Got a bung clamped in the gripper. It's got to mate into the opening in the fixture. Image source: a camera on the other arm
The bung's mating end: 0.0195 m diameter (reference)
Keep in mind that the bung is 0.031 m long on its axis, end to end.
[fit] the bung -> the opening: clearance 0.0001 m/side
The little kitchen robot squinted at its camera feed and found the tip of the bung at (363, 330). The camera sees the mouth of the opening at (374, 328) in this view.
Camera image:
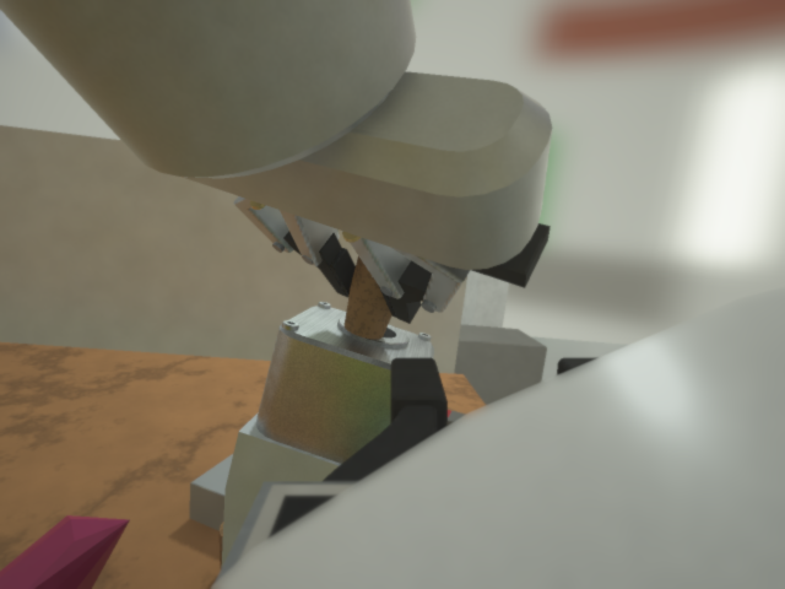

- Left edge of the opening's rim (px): (351, 322)
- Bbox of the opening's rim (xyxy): [351, 320, 396, 337]
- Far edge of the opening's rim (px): (375, 323)
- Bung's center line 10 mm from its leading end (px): (370, 307)
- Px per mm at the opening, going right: 2.4
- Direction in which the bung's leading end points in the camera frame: [-0.29, 0.93, 0.21]
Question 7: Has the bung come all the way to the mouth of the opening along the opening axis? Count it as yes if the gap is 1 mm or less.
Yes
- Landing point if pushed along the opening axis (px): (363, 331)
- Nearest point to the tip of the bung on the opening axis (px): (374, 327)
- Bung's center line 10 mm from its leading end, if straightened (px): (370, 307)
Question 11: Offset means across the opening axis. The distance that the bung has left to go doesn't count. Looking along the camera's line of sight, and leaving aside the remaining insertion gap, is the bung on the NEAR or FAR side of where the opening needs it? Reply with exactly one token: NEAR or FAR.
NEAR
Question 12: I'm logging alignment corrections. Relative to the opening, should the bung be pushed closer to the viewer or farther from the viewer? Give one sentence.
It should be pushed farther from the viewer.
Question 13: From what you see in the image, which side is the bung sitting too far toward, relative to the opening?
The left
